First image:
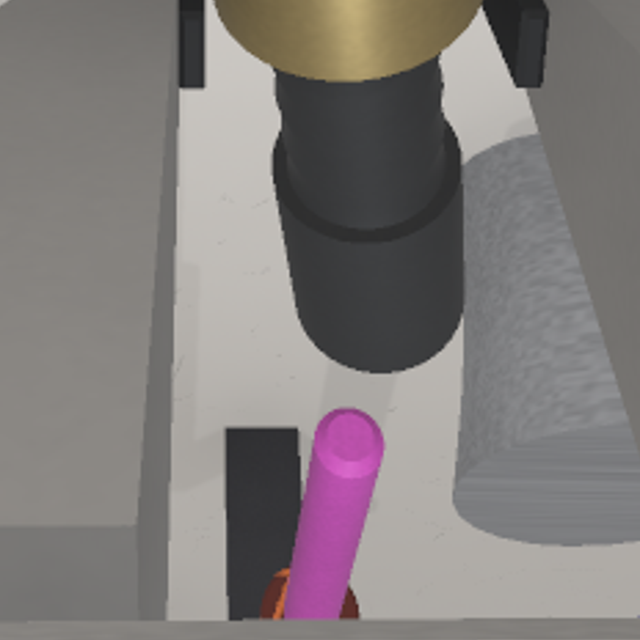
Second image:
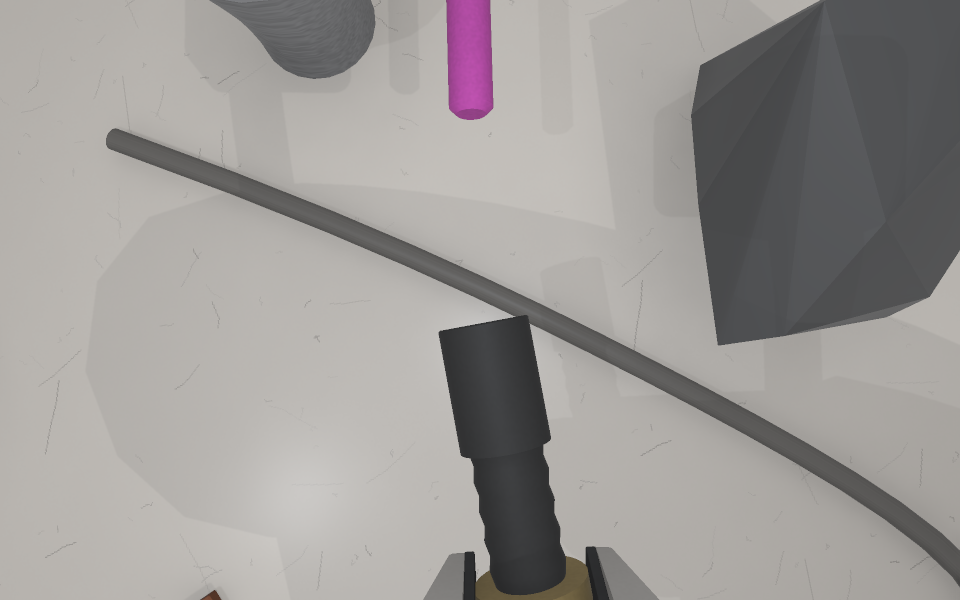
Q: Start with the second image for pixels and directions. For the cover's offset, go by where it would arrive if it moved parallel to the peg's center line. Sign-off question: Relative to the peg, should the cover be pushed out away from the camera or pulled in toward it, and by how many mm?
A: Out away from the camera, 2.5 mm
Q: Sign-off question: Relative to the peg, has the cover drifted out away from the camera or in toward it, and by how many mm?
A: In toward the camera, 2.5 mm
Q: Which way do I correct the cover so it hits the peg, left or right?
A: left
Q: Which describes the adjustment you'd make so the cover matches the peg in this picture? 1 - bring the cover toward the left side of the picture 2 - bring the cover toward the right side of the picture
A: 1
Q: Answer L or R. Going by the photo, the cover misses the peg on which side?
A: R
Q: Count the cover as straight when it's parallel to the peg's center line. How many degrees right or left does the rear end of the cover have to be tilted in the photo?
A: 9.0° left.
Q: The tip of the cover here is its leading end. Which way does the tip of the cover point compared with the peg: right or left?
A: Left
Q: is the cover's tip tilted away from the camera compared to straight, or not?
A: no
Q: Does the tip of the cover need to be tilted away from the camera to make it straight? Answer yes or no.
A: yes
